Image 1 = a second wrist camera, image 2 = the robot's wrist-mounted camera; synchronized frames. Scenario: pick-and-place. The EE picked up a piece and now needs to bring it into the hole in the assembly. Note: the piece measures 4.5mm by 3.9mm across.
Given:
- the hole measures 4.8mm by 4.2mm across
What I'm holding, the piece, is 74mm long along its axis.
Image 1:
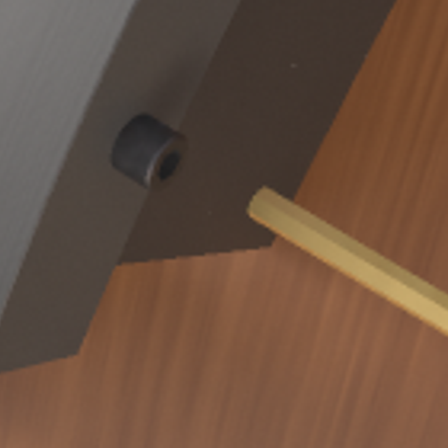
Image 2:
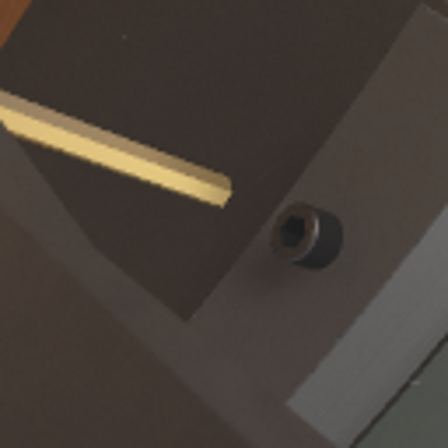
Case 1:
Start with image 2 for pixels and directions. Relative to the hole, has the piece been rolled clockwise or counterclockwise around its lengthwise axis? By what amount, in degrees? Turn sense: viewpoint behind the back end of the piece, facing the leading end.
Can't tell exactly from this view: probably between 19° clockwise and 12° counterclockwise. A closer look or another angle would help.

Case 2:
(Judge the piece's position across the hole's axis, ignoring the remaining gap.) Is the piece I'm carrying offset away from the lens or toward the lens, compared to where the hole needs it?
It's offset away from the lens.

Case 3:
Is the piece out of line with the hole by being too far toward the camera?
No

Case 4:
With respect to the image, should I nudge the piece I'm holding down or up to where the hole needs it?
down
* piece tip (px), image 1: (256, 200)
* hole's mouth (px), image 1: (169, 165)
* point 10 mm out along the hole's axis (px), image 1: (231, 203)
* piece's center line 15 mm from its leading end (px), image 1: (353, 259)
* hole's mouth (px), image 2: (292, 231)
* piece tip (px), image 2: (221, 192)
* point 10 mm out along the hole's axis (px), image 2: (247, 216)
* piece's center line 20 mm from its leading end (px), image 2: (117, 153)
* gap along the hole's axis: 10.5 mm
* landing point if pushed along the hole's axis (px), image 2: (269, 209)
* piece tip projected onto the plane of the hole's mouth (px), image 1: (193, 162)

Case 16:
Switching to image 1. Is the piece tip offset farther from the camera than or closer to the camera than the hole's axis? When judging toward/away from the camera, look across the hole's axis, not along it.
farther
